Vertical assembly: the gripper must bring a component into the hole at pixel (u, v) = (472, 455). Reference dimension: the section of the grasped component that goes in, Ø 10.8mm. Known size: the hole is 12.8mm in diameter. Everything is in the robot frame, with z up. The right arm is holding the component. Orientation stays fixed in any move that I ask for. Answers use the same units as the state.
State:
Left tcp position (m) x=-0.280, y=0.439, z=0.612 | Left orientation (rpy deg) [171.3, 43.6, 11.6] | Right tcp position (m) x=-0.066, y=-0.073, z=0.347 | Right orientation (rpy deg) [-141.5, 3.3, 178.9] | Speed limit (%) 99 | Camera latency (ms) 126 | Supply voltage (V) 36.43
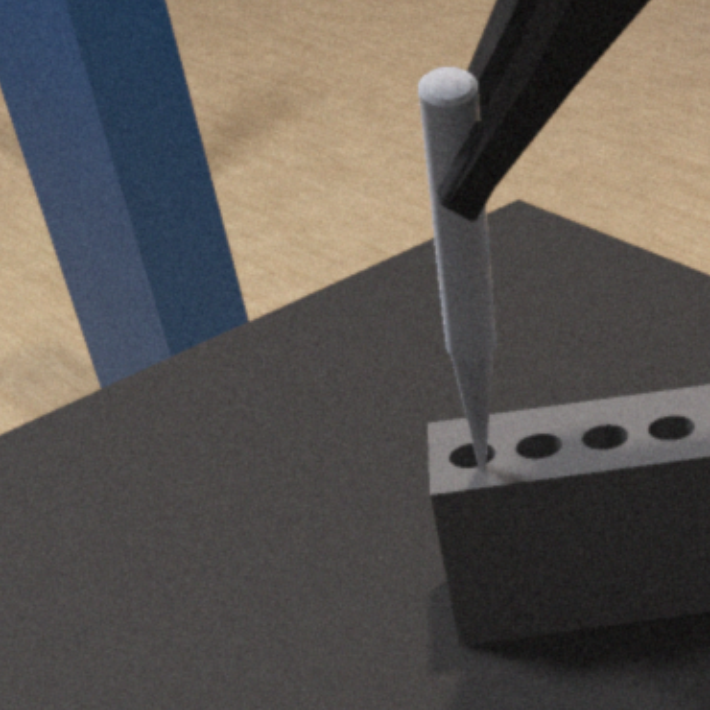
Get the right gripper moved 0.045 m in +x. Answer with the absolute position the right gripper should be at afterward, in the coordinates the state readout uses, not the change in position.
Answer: x=-0.021, y=-0.073, z=0.347
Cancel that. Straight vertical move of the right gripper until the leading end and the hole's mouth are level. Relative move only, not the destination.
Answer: x=0.000, y=0.000, z=0.000
